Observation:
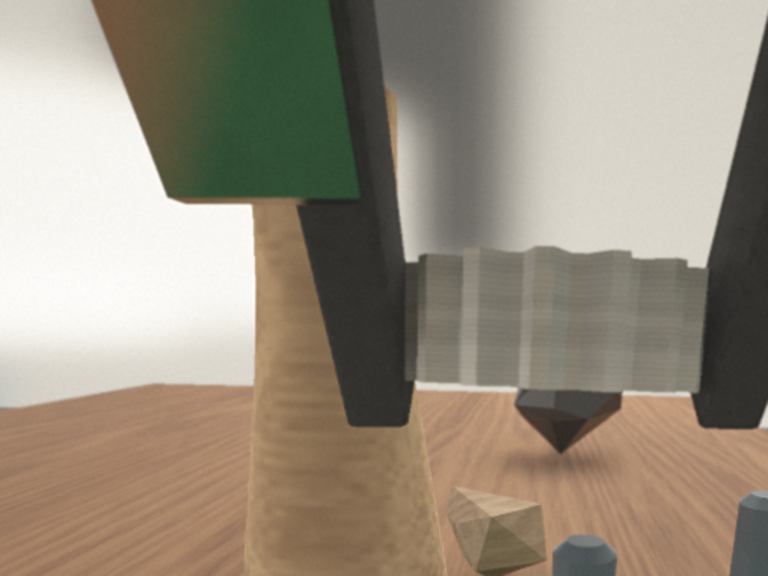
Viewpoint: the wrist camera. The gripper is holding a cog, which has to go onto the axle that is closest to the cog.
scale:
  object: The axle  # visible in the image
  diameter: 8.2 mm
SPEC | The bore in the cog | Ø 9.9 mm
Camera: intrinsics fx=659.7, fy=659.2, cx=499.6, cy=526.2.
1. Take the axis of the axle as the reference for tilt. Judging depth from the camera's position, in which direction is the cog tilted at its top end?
Away from the camera's position

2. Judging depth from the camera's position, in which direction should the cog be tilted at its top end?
Toward the camera's position

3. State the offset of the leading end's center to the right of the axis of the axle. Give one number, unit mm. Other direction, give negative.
-5.5

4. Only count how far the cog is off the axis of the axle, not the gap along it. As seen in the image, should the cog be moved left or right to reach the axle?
Right

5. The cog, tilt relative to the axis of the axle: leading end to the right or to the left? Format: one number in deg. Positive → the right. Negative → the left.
-1

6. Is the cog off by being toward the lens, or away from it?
Away from the lens, 6.4 mm.

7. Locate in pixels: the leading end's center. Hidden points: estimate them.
(549, 385)

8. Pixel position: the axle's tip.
(585, 540)

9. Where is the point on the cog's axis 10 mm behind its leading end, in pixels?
(554, 302)

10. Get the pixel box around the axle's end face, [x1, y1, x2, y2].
[566, 534, 604, 546]

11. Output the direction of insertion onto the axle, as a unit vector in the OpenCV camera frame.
[-0.02, 0.95, 0.31]

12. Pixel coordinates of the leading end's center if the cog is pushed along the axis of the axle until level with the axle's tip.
(544, 523)

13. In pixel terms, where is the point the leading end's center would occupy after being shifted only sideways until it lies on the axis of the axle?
(594, 392)
